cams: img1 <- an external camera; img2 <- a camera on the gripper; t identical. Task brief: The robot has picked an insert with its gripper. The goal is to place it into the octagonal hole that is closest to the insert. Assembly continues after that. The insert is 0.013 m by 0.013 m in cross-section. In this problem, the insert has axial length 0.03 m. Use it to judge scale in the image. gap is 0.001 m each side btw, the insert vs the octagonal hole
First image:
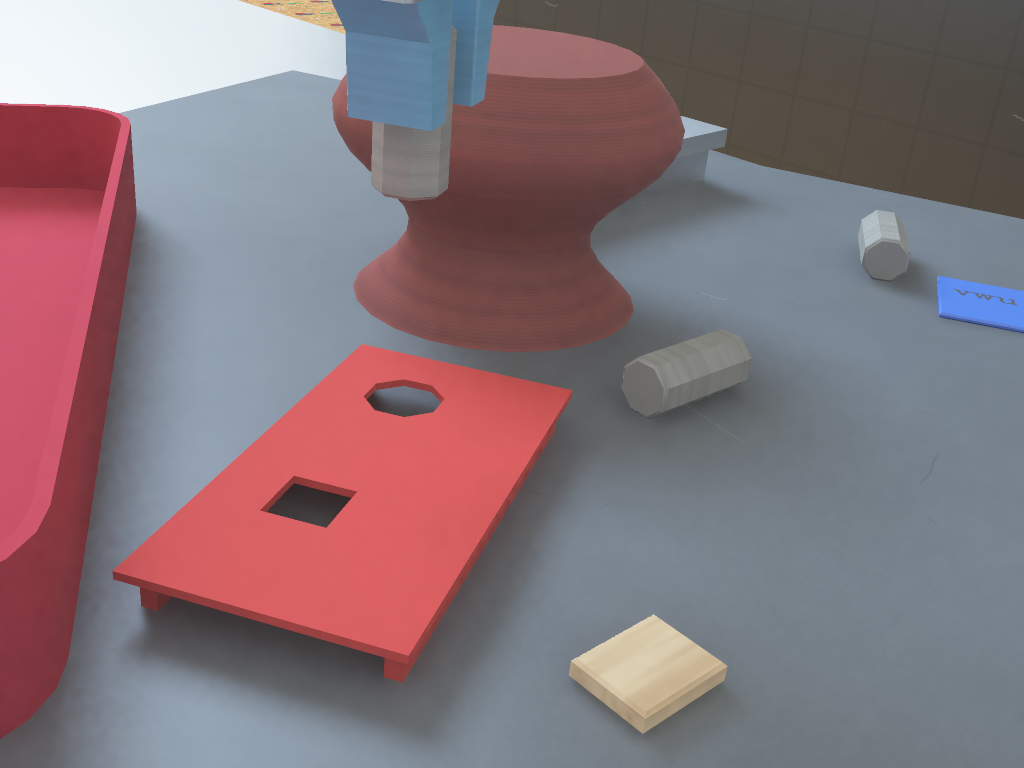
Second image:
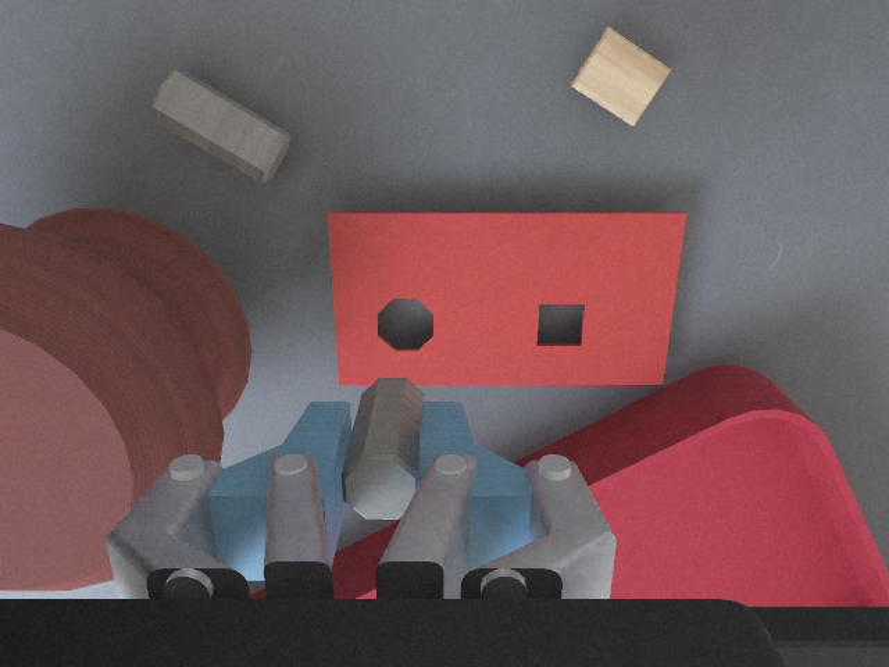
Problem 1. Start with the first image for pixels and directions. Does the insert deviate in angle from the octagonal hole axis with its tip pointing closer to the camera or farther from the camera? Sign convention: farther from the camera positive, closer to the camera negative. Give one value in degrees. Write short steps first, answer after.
If it were straight, the insert would be seen about 72° from end-on
It's seen about 73° from end-on
Its rear end leans 73 - 72 = 1° farther from the camera, so its tip points closer to the camera
So: -1
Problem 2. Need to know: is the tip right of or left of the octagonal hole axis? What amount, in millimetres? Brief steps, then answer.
Tip at [409, 190], octagonal hole at [404, 397]
Gap along the axis ≈ 43.0 mm
Pushed straight in, it lands at [400, 396]
Its miss has a component of 4.2 px left
Scale that way ≈ 5.0 px/mm
Offset = 4.2 / 5.0 = 0.8 mm
So: left, 0.8 mm
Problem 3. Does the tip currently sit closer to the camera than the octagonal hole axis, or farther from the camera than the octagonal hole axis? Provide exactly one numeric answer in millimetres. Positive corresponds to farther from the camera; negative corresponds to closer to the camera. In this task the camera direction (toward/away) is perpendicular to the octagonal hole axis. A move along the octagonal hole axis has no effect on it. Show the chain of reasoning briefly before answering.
The first image: tip at [409, 190], octagonal hole at [404, 397]
The second image: tip at [393, 404], octagonal hole at [405, 325]
Let g be the gap along the axis, d the offset away from the first image's camera, and s the offset to the right in the first image
s ≈ -0.8 mm
In the first image it looks 38.1 mm out along the axis: 0.88 g + 0.47 d = 38.1
In the second image it looks 0.2 mm across the axis (right is positive): -0.86 d - 0.51 s = 0.2
Solving: g = 43.2 mm, d = 0.2 mm
So: 0.2
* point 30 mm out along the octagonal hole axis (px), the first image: [410, 257]
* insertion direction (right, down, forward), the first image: [-0.09, 0.89, 0.45]
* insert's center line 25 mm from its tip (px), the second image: [383, 473]
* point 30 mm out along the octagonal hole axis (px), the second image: [397, 373]
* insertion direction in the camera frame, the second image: [0.00, -0.37, 0.93]
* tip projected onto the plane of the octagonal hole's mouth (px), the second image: [405, 328]
